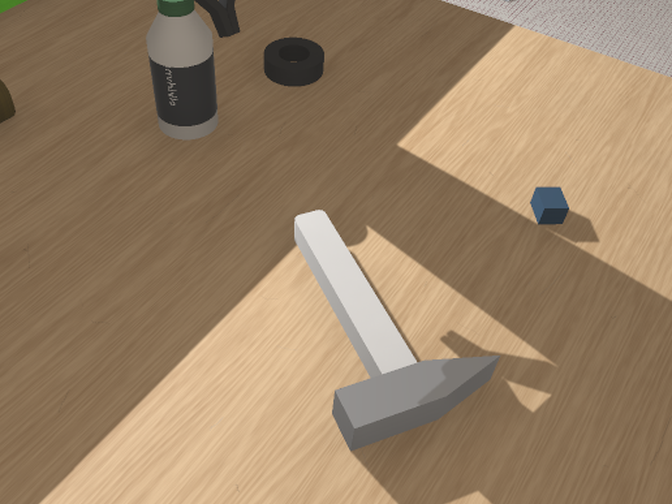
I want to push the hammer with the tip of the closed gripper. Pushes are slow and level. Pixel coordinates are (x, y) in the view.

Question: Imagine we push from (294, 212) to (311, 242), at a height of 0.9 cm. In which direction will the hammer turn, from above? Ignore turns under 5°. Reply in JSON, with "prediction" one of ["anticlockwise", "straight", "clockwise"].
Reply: {"prediction": "straight"}
